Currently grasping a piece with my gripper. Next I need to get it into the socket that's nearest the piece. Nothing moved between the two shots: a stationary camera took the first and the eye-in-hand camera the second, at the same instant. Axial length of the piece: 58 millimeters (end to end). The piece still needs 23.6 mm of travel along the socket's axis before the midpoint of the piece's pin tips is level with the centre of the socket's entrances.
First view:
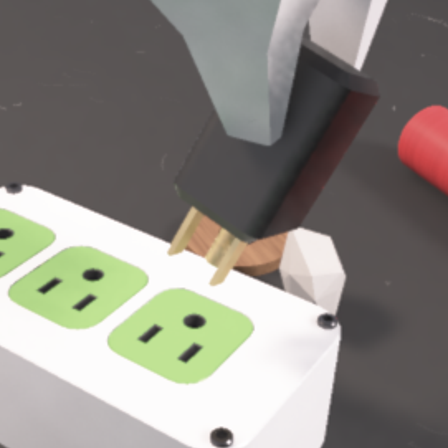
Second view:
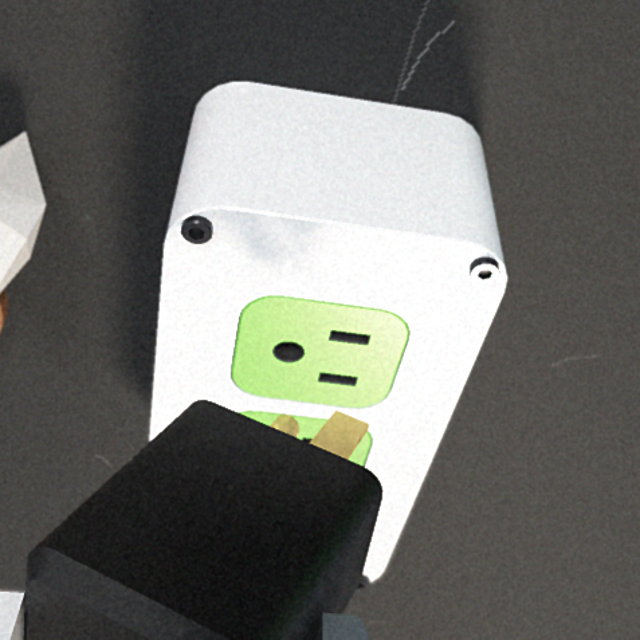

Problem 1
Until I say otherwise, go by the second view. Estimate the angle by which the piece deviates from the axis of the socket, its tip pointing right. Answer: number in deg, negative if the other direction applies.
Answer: 22.9
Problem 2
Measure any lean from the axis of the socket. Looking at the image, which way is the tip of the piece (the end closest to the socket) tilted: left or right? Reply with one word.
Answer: right
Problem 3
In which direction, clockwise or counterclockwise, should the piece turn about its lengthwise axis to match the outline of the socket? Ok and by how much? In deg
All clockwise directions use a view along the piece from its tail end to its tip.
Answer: clockwise, 3.2°
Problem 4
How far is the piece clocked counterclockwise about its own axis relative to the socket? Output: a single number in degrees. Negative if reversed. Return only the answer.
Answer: 3.2
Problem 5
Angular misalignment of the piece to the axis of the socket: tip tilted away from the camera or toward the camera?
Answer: away
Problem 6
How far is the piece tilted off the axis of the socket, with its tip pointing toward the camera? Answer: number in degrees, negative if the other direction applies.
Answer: -20.2
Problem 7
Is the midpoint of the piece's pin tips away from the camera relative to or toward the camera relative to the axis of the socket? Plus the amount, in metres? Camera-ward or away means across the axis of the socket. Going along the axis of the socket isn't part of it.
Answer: toward, 0.006 m
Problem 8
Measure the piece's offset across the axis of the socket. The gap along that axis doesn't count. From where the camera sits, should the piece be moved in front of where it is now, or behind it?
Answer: behind
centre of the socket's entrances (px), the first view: [181, 332]
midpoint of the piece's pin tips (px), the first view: [202, 266]
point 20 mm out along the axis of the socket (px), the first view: [182, 270]
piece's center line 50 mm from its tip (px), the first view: [309, 85]
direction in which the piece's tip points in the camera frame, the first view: [-0.49, 0.82, 0.31]
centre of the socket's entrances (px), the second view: [318, 355]
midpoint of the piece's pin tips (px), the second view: [318, 437]
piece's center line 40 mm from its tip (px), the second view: [200, 588]
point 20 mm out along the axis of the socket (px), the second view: [315, 439]
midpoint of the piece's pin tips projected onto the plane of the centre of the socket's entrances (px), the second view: [321, 336]
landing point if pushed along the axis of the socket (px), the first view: [200, 340]
